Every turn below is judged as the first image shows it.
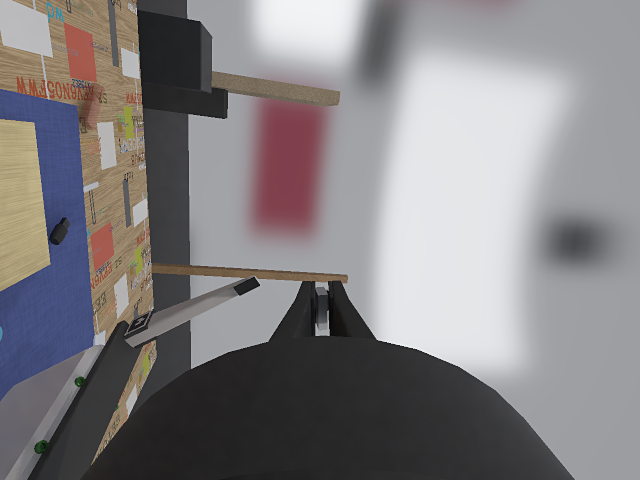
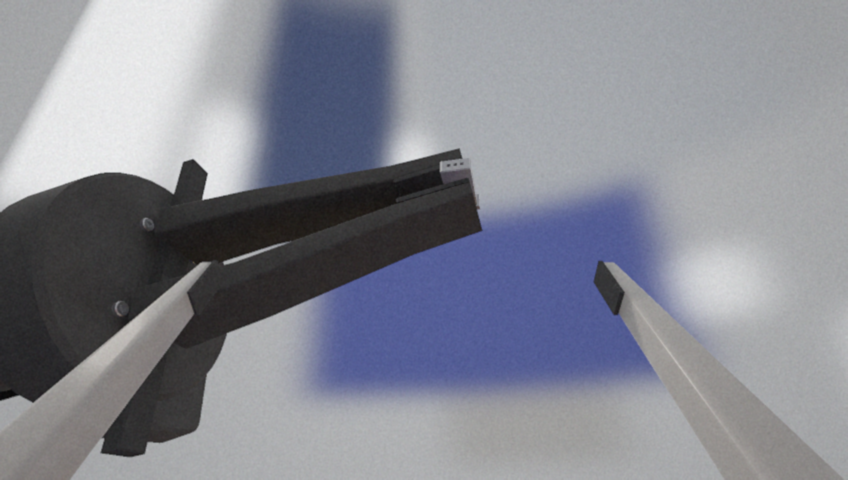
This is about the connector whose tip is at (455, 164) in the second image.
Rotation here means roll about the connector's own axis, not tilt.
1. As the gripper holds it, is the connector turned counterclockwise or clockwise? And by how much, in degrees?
counterclockwise, 10 deg
